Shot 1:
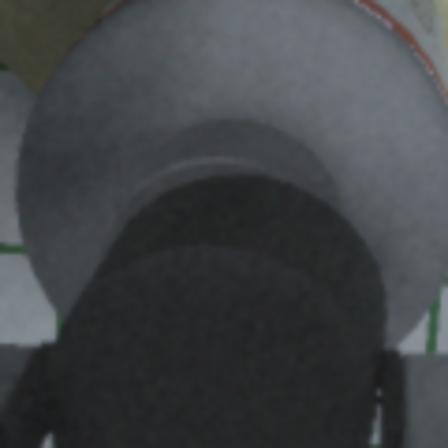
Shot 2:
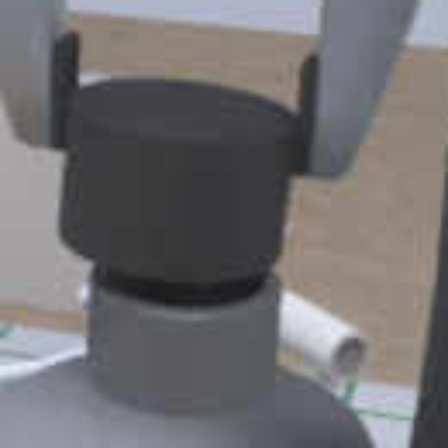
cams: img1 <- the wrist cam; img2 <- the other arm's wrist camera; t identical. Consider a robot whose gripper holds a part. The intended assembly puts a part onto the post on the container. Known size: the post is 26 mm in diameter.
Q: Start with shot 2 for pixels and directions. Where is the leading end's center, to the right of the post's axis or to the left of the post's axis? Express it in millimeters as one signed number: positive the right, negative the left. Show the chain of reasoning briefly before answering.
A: Leading end at (169, 240), post at (185, 276)
Gap along the axis ≈ 3.9 mm
Pushed straight on, it lands at (168, 267)
Its miss has a component of 18.1 px to the left
Scale that way ≈ 7.42 px/mm
Offset = 18.1 / 7.42 = 2.4 mm
So: -2.4

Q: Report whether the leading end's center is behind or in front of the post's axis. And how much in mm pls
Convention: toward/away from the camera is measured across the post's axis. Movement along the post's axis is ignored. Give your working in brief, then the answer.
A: Shot 2: leading end at (169, 240), post at (185, 276)
Shot 1: leading end at (242, 312), post at (218, 276)
Let g be the gap along the axis, d the offset away from shot 2's camera, and s the offset to the right in shot 2
s ≈ -2.4 mm
In shot 2 it looks 4.6 mm out along the axis: 0.93 g + 0.38 d = 4.6
In shot 1 it looks 2.9 mm out along the axis: 0.4 g + 0.83 d + 0.39 s = 2.9
Solving: g = 3.8 mm, d = 2.8 mm
So: behind, 2.8 mm

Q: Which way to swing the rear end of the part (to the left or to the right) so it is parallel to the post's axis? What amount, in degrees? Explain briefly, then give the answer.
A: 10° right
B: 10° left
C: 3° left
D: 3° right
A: Leading end at (169, 240)
10 mm back along its center line: (177, 170)
If it were straight, that would be at (173, 170)
The difference has a component of 4.4 px to the right
At about 7.54 px/mm, that's 4.4 / 7.54 = 0.6 mm
Its rear end leans asin(0.6 / 10) = 3° that way, so its leading end points to the left
So: C
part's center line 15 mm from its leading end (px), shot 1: (216, 383)
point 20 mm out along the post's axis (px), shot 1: (193, 362)
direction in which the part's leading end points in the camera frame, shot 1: [0.02, -0.17, 0.98]
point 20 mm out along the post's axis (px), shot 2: (193, 133)
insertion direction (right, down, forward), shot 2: [-0.04, 0.95, 0.31]
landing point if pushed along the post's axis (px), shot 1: (245, 297)

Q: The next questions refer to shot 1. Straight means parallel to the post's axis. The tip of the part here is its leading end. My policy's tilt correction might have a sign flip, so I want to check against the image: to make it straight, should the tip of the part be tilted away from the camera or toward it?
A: The tip should be tilted away from the camera.

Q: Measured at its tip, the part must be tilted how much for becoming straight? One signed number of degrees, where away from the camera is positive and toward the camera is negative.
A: +2°

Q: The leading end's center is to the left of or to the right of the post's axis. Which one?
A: right

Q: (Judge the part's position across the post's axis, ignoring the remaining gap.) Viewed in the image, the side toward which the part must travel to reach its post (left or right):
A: Left

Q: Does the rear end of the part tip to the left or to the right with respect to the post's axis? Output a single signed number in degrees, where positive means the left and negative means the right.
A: 3

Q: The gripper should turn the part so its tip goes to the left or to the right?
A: So the tip goes to the left.
